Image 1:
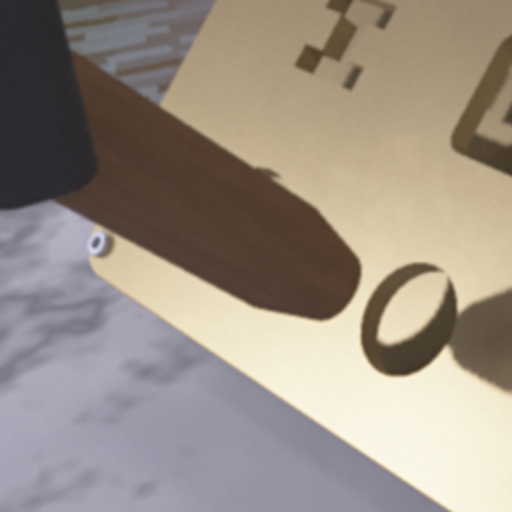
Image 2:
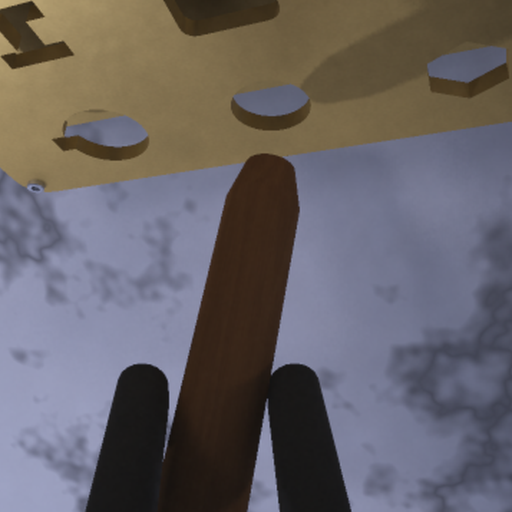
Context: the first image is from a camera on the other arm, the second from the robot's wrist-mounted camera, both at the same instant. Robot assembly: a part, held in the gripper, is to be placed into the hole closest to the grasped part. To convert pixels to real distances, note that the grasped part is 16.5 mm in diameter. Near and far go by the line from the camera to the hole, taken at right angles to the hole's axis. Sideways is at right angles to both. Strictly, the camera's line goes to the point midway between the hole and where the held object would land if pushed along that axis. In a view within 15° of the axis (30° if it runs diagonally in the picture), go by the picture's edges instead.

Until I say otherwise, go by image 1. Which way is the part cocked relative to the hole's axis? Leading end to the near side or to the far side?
near side

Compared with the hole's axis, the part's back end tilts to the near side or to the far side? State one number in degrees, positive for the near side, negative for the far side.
-8
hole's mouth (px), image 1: (407, 319)

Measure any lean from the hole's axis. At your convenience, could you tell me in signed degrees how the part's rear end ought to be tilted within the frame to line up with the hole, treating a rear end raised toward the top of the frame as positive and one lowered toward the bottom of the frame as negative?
-3°

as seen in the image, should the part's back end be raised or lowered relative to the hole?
it should be lowered.
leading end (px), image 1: (332, 285)
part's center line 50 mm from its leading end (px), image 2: (226, 382)
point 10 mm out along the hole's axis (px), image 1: (366, 298)
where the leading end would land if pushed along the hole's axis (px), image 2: (271, 108)
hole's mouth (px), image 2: (270, 106)
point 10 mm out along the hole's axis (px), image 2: (269, 141)
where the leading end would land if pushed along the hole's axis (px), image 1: (406, 322)

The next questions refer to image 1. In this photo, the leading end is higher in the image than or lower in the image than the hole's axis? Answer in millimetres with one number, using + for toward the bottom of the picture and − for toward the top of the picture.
1

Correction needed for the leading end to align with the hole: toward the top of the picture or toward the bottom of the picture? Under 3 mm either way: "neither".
neither
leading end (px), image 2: (270, 168)
